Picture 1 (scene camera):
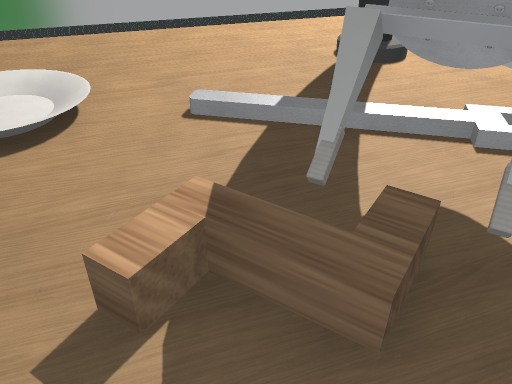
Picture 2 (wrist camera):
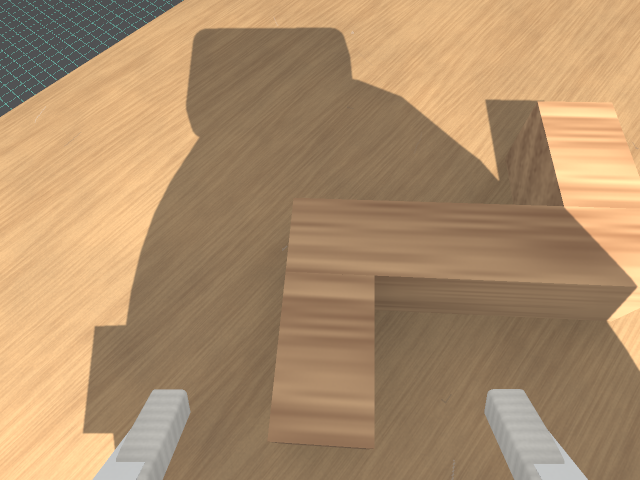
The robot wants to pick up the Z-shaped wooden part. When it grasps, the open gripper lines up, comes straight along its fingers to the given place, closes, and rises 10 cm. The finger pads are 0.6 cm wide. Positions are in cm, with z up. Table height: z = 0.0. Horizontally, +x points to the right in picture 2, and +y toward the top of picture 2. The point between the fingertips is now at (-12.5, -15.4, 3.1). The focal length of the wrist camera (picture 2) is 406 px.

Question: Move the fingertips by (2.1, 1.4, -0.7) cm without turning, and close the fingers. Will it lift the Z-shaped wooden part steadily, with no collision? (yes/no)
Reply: yes
